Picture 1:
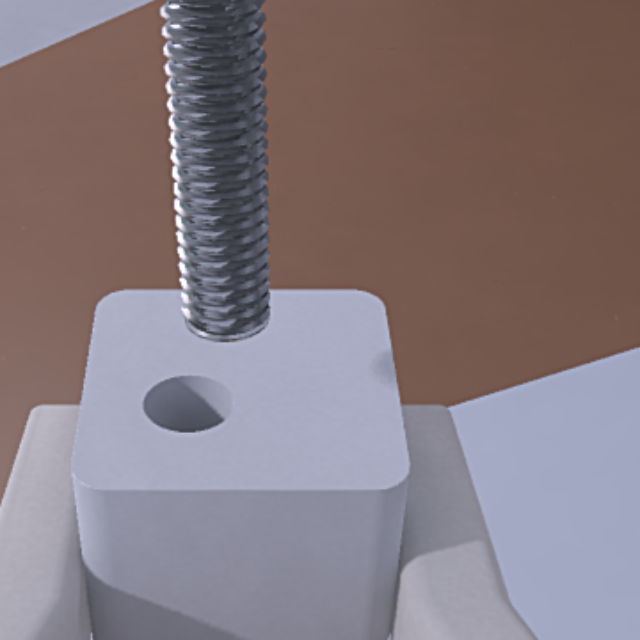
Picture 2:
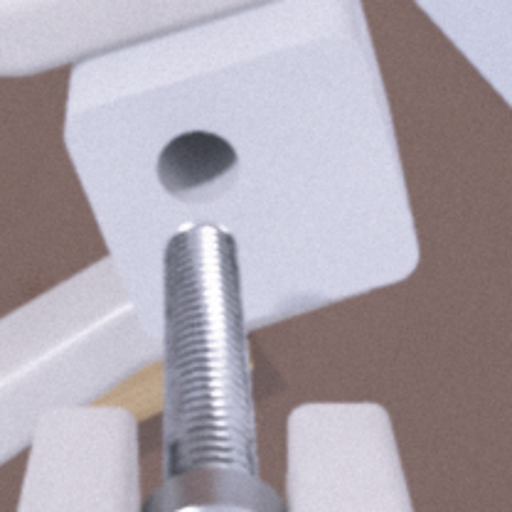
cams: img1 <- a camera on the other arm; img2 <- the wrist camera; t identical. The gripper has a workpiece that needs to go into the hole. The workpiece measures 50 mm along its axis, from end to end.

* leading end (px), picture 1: [227, 319]
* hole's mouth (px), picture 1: [188, 403]
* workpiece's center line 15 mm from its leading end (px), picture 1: [220, 167]
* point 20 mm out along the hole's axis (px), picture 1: [181, 221]
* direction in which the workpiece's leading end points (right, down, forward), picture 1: [0.03, 0.77, 0.64]
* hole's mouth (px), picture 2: [198, 168]
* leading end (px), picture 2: [201, 252]
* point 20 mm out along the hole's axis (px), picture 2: [199, 271]
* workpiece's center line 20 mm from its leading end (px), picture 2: [205, 361]
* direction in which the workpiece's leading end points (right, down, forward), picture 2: [0.01, -0.59, 0.81]
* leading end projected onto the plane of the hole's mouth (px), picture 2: [200, 200]
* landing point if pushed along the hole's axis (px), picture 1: [228, 409]
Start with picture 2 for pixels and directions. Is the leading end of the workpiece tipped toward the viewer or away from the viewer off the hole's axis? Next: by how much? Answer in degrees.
2.0° away
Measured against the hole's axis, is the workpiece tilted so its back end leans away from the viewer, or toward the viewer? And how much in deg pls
2.0° toward
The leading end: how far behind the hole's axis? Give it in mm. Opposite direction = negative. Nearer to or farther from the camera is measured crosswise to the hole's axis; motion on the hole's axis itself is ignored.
4
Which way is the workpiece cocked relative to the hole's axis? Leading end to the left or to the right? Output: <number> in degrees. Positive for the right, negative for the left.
-0.7
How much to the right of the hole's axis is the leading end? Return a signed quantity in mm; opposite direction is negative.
0
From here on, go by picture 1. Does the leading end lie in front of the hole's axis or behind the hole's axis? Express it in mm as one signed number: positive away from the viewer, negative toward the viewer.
-1
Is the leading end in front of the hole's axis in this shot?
yes
